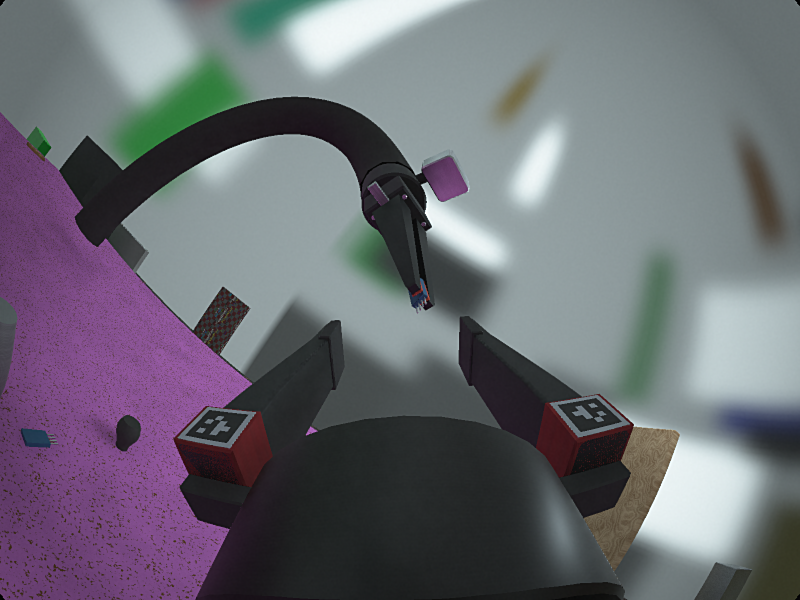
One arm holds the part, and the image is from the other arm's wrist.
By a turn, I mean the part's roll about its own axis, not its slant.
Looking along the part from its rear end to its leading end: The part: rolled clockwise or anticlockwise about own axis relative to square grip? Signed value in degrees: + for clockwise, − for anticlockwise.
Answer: 19
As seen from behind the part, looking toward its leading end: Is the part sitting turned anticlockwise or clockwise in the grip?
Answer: clockwise
